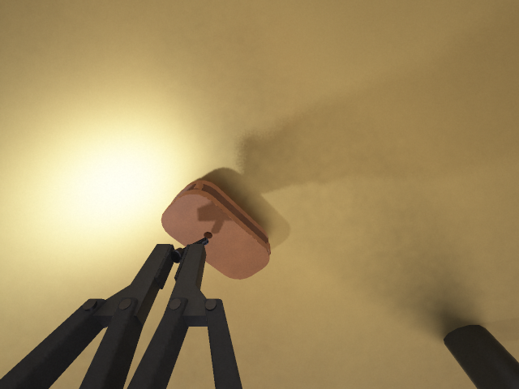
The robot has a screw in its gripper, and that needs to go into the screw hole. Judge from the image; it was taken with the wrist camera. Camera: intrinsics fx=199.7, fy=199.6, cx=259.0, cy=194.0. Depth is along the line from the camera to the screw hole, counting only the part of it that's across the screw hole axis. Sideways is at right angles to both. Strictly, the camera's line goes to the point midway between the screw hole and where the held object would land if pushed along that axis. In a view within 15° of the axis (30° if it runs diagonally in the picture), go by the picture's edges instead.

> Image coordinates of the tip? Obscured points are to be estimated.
(205, 240)
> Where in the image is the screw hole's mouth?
(208, 235)
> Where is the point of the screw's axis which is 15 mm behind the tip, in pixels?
(190, 248)
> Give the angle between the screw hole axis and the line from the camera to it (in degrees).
40 degrees
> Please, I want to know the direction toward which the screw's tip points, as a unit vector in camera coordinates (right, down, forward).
[0.38, -0.12, 0.92]
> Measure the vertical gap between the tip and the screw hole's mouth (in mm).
6.6 mm
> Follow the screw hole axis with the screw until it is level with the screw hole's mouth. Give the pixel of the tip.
(207, 234)
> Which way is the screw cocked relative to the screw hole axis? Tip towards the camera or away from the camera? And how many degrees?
away, 10 degrees
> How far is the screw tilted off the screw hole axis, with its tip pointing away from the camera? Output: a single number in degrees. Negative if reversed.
10
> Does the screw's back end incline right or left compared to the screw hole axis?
left
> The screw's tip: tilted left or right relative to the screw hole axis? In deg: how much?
right, 28 degrees
